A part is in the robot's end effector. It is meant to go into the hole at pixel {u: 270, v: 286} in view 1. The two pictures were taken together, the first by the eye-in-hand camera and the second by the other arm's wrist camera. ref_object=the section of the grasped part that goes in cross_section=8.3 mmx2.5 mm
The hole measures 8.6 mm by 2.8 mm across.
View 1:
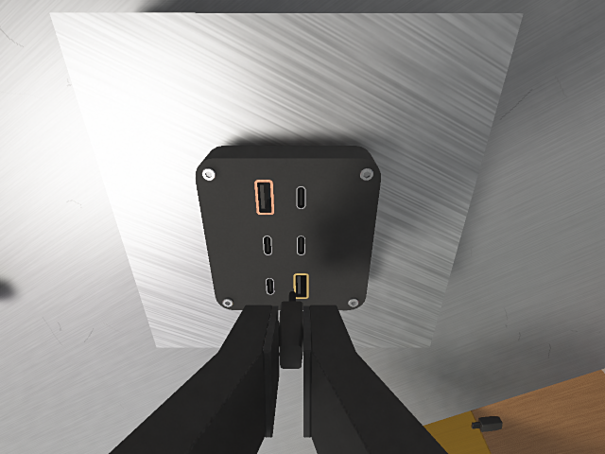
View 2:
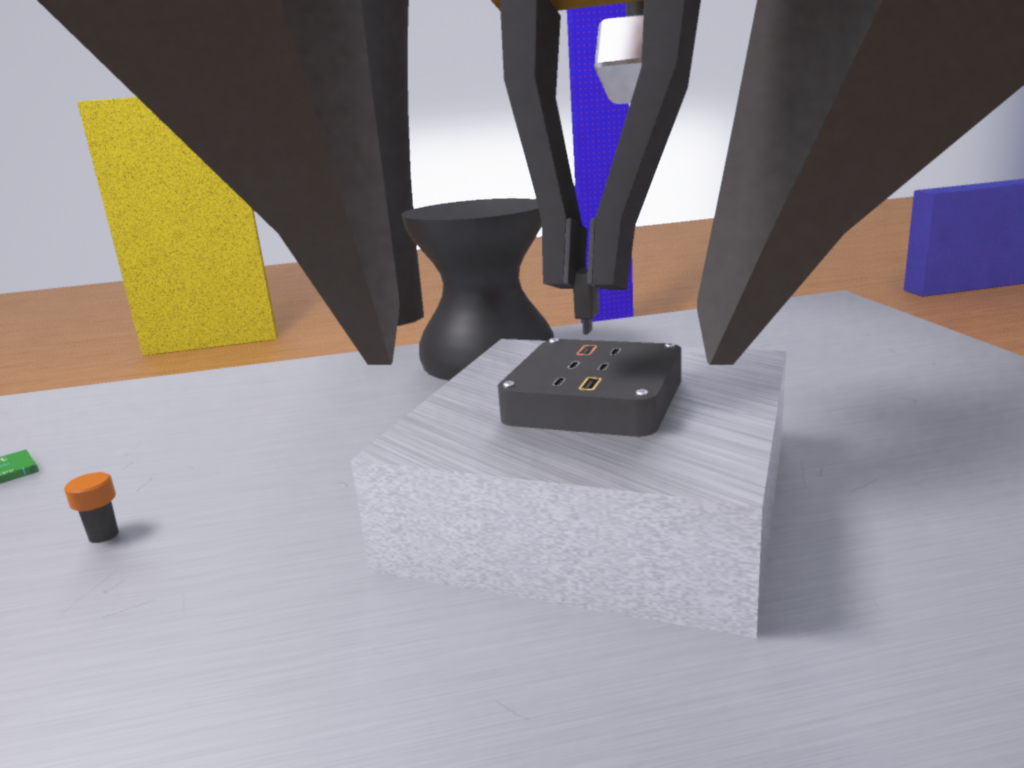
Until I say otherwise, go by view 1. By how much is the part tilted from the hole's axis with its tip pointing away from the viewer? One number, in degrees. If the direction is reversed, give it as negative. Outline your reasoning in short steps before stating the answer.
Tip at (292, 299)
20 mm back along its center line: (291, 343)
If it were straight, that would be at (291, 343)
The difference has a component of 0.0 px away from the viewer
At about 2.22 px/mm, that's 0.0 / 2.22 = 0.0 mm
Its rear end leans asin(0.0 / 20) = 0° that way
Answer: 0
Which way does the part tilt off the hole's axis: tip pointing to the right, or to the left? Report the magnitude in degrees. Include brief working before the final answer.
Tip at (292, 299)
20 mm back along its center line: (291, 343)
If it were straight, that would be at (291, 343)
The difference has a component of 0.0 px to the right
At about 3.19 px/mm, that's 0.0 / 3.19 = 0.0 mm
Its rear end leans asin(0.0 / 20) = 0° that way
Answer: 0°
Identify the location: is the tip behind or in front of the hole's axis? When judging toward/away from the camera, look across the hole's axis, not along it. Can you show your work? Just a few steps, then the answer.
View 1: tip at (292, 299), hole at (270, 286)
View 2: tip at (587, 331), hole at (559, 381)
Let g be the gap along the axis, d the offset away from view 1's camera, and s the offset to the right in view 1
s ≈ 9.3 mm
In view 1 it looks 3.7 mm out along the axis: 0.65 g + 0.76 d - 0.04 s = 3.7
In view 2 it looks 19.7 mm out along the axis: 0.94 g - 0.32 d - 0.15 s = 19.7
Solving: g = 18.8 mm, d = -10.7 mm
Answer: In front
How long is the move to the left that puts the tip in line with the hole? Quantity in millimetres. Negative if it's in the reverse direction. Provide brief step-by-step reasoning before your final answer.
Tip at (292, 299), hole at (270, 286)
Gap along the axis ≈ 18.8 mm
Pushed straight in, it lands at (293, 268)
Its miss has a component of 22.1 px to the right
Scale that way ≈ 2.37 px/mm
Offset = 22.1 / 2.37 = 9.3 mm
Answer: 9.3
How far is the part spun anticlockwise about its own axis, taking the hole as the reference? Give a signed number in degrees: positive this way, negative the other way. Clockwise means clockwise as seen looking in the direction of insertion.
0
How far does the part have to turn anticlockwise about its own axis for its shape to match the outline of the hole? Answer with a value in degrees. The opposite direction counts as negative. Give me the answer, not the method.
0
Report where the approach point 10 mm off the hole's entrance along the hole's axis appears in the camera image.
(267, 302)
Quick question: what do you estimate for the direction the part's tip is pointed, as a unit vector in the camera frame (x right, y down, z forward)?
[0.00, -0.50, 0.87]
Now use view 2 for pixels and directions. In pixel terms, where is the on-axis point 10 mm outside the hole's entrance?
(557, 358)
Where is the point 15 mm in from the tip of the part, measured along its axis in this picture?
(586, 296)
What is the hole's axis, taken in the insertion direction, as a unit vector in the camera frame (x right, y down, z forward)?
[0.07, 0.93, 0.35]
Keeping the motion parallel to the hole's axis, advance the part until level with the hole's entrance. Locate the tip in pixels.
(589, 375)
